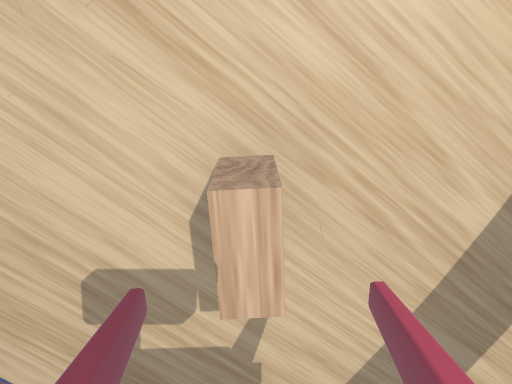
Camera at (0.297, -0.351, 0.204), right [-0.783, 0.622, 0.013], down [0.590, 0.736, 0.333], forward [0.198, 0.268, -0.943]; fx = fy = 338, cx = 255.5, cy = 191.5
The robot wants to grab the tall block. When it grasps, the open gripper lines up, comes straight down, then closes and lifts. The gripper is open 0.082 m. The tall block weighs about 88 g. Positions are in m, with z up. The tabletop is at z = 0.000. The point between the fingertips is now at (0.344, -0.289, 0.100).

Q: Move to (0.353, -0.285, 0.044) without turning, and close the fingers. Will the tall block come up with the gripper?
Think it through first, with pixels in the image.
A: Open fingertips: (169, 245) and (324, 241)
Their height above the table: 0.044 m
Way in: clear.
The fingers overlap it by 0.019 m from their tips.
Width at the pads: 0.033 m
Once gripped, the pads press on it head-on.
Weight: about 88 g
Center of mass: (249, 229), 0.002 m horizontally from the middle of where it's gripped
The pads can hold that.
Answer: Yes.
